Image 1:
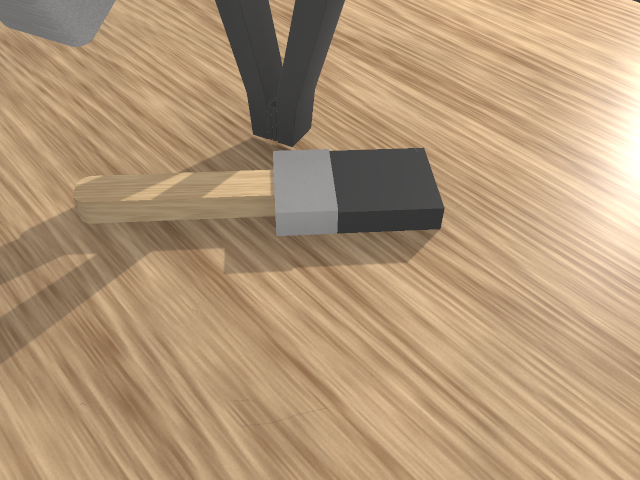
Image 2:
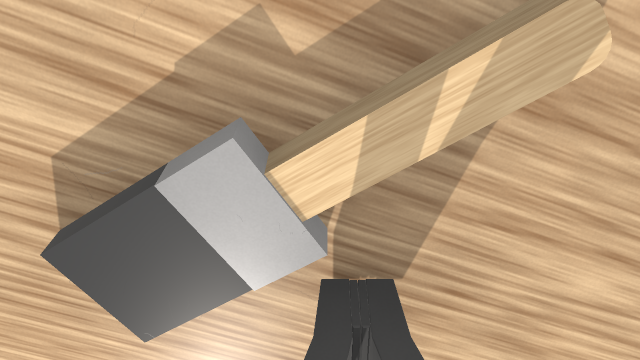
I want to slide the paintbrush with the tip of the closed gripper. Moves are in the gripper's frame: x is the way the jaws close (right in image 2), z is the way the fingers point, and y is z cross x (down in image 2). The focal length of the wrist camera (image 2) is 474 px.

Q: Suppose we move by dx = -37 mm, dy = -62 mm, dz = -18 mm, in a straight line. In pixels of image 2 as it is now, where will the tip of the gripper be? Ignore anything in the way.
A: (203, 157)

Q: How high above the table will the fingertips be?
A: 25 mm

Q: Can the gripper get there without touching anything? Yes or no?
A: No
